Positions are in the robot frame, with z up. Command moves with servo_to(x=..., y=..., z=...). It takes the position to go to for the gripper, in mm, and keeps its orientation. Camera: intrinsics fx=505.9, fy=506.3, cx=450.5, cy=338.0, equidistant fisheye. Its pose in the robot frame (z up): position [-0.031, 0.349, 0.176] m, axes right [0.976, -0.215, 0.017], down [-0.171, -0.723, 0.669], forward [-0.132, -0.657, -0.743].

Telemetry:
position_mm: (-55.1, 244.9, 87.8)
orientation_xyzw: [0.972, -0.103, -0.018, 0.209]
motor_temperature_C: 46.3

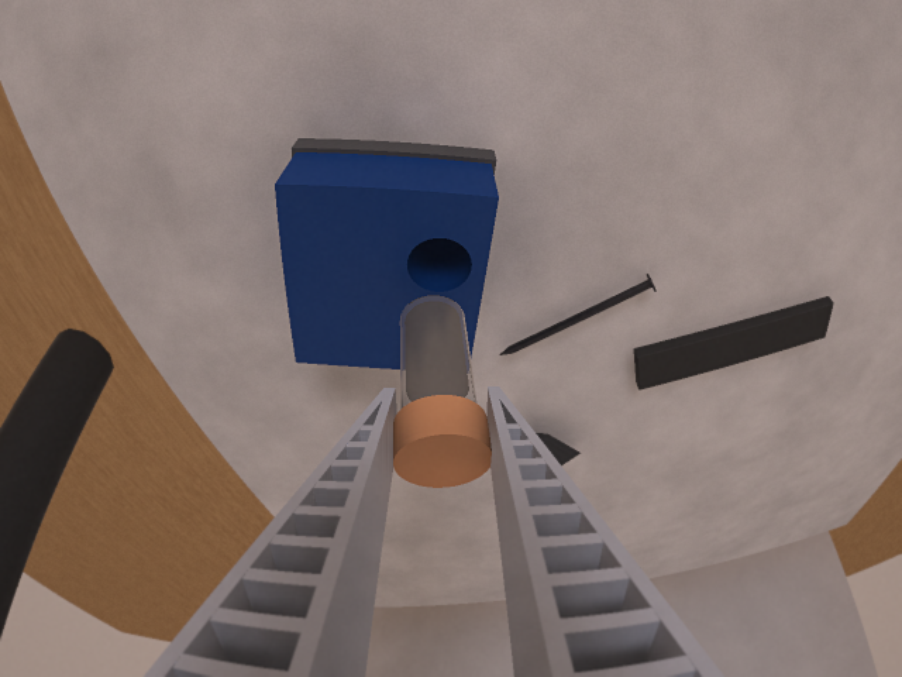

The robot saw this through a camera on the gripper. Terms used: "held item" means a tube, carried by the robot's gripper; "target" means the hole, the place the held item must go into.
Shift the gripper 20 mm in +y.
servo_to(x=-55.1, y=264.9, z=87.8)
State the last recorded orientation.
[0.972, -0.103, -0.018, 0.209]
